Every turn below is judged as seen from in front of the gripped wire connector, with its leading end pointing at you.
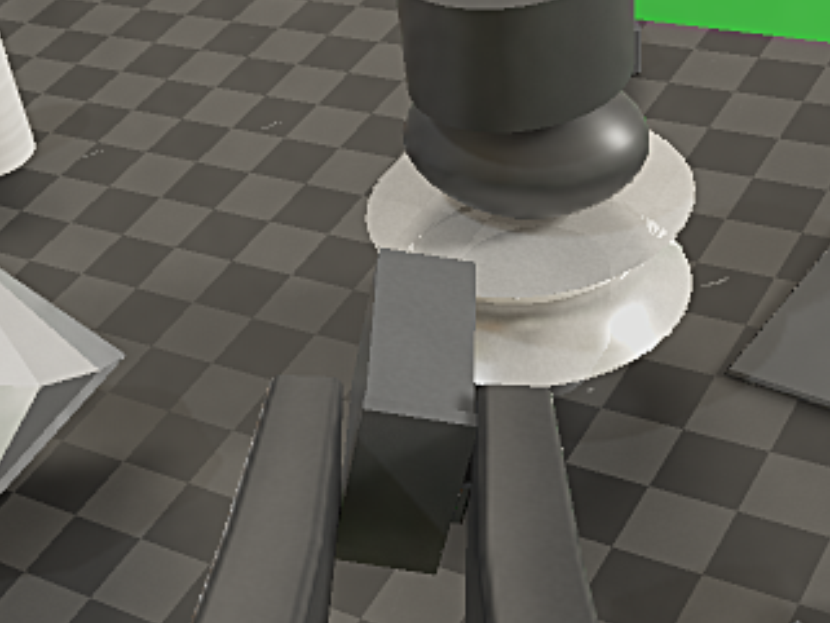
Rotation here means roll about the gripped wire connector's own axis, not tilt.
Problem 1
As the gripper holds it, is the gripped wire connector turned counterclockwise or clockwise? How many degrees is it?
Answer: counterclockwise, 8 degrees
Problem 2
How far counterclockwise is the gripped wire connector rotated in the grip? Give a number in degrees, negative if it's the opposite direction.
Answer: 8
